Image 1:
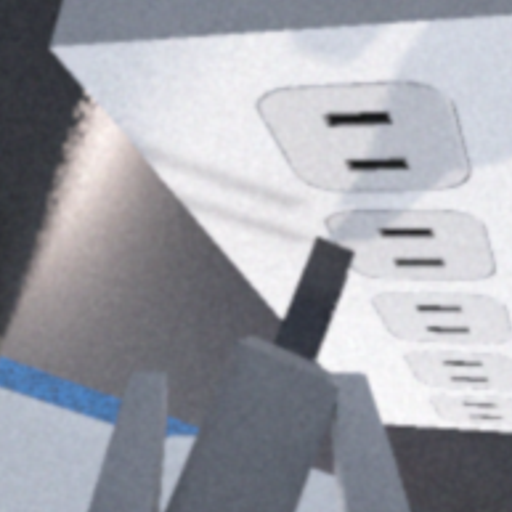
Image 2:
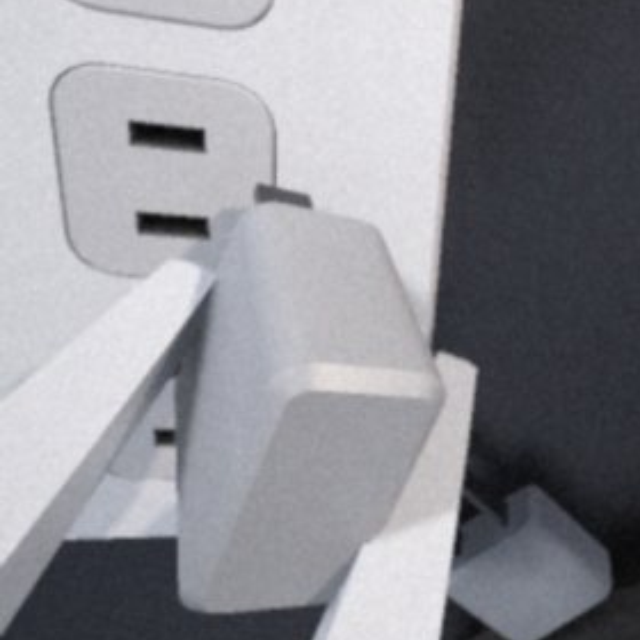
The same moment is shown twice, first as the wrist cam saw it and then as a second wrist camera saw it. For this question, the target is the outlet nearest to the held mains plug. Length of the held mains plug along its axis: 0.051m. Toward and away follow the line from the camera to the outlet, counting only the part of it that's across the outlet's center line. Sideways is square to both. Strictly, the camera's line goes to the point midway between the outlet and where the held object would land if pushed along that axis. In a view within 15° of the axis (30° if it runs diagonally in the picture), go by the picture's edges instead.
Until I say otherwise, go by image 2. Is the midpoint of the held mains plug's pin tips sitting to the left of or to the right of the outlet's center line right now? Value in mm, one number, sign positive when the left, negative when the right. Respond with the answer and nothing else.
-12.3
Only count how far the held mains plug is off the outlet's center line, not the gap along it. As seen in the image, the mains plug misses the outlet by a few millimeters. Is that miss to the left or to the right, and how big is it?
To the right, 12.3 mm
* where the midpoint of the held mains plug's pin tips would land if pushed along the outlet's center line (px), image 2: (271, 222)
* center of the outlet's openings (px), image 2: (170, 182)
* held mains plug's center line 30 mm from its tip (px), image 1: (258, 450)
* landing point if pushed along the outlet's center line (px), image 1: (335, 236)
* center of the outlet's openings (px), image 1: (412, 247)
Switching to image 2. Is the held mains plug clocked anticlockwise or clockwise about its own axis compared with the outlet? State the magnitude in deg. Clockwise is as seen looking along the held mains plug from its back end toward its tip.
clockwise, 17.2°
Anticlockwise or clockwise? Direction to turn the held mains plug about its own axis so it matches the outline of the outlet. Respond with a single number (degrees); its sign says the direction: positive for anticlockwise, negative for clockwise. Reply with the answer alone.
17.2
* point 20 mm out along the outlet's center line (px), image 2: (105, 257)
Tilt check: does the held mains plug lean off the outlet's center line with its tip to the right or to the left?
left
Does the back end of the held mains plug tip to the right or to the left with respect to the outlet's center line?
right
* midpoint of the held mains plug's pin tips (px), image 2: (265, 233)
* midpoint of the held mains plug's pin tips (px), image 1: (333, 255)
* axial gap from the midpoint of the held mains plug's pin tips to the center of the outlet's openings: 3.1 mm
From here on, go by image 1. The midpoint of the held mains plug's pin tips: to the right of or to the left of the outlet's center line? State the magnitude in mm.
left, 12.2 mm
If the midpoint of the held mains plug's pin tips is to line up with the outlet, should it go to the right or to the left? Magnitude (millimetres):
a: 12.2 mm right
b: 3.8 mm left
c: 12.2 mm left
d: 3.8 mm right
a
